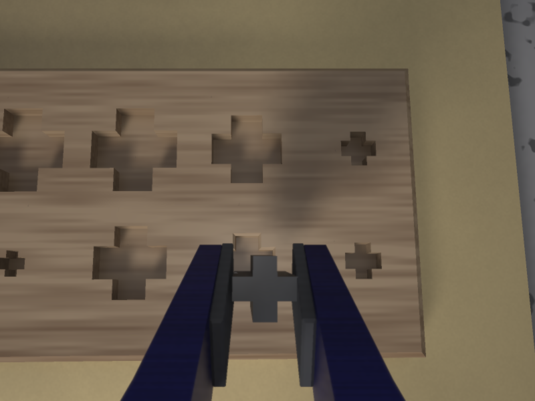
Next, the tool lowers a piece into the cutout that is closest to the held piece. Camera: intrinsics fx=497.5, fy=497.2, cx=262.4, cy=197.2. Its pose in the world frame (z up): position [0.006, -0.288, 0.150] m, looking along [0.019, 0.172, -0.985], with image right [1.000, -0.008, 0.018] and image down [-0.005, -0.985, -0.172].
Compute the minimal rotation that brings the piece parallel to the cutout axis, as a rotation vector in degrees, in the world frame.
[-4, -1, 0]
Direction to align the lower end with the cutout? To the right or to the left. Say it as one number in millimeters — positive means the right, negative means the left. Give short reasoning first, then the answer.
Lower end at [259, 280], cutout at [247, 261]
Gap along the axis ≈ 12.0 mm
Pushed straight in, it lands at [259, 280]
Its miss has a component of 12.1 px to the right
Scale that way ≈ 3.94 px/mm
Offset = 12.1 / 3.94 = 3.1 mm
Answer: -3.1
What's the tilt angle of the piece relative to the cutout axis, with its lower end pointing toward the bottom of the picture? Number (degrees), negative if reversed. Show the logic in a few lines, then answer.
Lower end at [259, 280]
20 mm back along its center line: [263, 286]
If it were straight, that would be at [260, 279]
The difference has a component of 7.0 px toward the bottom of the picture
At about 5.35 px/mm, that's 7.0 / 5.35 = 1.3 mm
Its upper end leans asin(1.3 / 20) = 4° that way, so its lower end points toward the top of the picture
Answer: -4
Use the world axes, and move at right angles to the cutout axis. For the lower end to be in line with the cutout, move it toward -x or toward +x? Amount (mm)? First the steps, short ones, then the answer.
Move to the right ≈ -3.1 mm, along [1.00, -0.01, 0.00]
Move toward the bottom of the picture ≈ -4.8 mm, along [-0.01, -1.00, 0.00]
x: -3.1 × 1.0 + -4.8 × -0.01 = -3.1 mm
Answer: 3.1 mm -x
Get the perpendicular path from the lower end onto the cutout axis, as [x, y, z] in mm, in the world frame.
[-3.0, 4.9, 0.0]
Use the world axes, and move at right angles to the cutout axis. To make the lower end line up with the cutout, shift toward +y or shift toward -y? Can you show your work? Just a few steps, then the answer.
Move to the right ≈ -3.1 mm, along [1.00, -0.01, 0.00]
Move toward the bottom of the picture ≈ -4.8 mm, along [-0.01, -1.00, 0.00]
y: -3.1 × -0.01 + -4.8 × -1.0 = 4.8 mm
Answer: +y
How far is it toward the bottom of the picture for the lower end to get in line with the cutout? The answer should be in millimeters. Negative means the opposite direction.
-4.8
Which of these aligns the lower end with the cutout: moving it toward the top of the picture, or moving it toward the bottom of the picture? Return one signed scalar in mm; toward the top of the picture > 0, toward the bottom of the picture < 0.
4.8
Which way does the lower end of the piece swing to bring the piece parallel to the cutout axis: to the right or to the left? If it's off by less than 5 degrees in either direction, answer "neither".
neither
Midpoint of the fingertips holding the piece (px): [262, 270]
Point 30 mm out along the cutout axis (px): [245, 254]
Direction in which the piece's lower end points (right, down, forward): [-0.04, 0.11, 0.99]
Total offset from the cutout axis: 5.7 mm
